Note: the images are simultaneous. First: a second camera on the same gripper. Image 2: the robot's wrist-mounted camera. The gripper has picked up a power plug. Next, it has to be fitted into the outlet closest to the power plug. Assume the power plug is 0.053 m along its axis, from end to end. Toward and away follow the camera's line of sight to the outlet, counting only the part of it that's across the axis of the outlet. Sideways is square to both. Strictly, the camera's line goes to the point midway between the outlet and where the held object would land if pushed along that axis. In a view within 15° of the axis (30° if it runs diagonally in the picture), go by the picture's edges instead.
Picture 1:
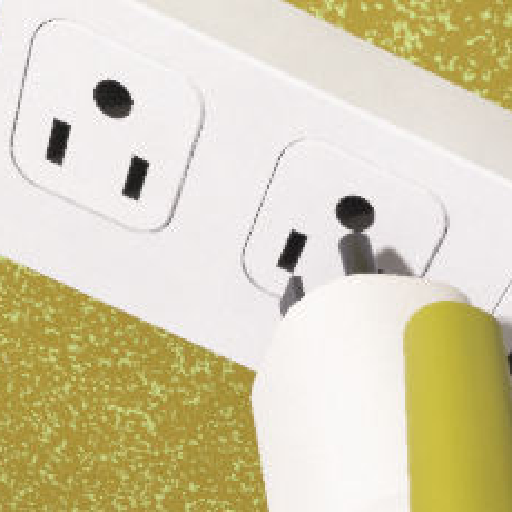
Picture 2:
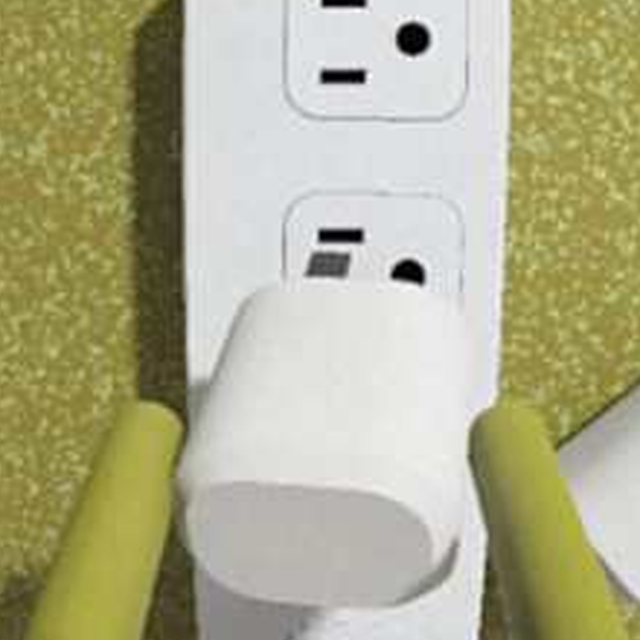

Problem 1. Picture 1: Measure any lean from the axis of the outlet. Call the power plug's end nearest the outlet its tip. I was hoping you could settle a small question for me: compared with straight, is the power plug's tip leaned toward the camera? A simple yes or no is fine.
Yes

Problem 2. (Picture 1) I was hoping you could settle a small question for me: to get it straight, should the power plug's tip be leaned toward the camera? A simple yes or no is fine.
No

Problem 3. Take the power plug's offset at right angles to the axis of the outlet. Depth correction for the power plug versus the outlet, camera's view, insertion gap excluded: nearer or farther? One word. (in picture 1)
nearer

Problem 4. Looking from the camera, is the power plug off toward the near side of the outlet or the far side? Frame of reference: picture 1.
Far side

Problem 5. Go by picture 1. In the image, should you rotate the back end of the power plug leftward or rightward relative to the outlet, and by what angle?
Leftward, 27.2°

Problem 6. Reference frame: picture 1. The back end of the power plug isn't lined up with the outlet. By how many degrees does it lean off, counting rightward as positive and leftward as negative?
+27.2°
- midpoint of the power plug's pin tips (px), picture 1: [340, 269]
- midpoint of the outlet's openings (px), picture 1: [341, 243]
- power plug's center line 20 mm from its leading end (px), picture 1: [365, 374]
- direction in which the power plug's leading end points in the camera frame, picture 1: [-0.20, -0.78, 0.60]
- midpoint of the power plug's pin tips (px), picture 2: [367, 288]
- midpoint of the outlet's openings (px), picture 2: [372, 275]
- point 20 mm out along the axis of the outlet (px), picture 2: [369, 293]
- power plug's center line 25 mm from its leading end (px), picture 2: [344, 392]
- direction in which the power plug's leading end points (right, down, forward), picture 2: [0.16, -0.69, 0.70]
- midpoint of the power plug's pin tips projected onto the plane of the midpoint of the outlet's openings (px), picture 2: [367, 283]
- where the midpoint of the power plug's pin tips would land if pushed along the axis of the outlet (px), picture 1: [348, 250]

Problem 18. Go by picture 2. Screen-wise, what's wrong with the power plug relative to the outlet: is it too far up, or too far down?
It's too far down on the screen.

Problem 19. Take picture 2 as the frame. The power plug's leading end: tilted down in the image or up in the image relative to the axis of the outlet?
up
